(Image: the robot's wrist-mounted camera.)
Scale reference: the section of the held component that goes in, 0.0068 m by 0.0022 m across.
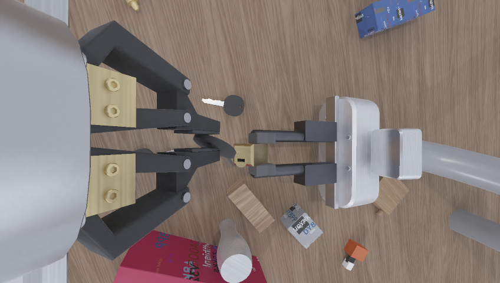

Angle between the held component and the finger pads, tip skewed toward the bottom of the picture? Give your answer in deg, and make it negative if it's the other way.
23.4

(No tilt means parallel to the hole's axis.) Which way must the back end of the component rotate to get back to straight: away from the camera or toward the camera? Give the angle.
Away from the camera, 20.0°

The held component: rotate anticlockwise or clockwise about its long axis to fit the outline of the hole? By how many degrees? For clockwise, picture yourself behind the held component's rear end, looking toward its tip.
Can't tell exactly from this view: somewhere between 1.0° clockwise and 34.0° anticlockwise. A closer look or another angle would help.

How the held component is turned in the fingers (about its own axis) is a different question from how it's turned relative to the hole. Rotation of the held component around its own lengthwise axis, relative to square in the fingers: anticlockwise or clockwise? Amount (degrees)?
Unclear from this view: probably between 36.0° clockwise and 1.0° clockwise. A closer look or another angle would help.

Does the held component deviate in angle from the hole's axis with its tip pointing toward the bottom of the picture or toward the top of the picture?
Down

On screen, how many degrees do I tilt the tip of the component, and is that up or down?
19.7°, up

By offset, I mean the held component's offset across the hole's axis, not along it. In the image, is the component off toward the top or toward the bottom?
Bottom

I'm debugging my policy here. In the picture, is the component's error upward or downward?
Downward

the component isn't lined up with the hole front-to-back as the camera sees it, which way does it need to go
back, away from the camera

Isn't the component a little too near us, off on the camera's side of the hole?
Yes

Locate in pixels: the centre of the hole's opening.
[240, 160]

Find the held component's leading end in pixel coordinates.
[231, 165]

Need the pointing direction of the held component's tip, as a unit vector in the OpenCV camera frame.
[0.16, 0.40, 0.90]

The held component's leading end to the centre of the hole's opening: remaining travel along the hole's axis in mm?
21 mm
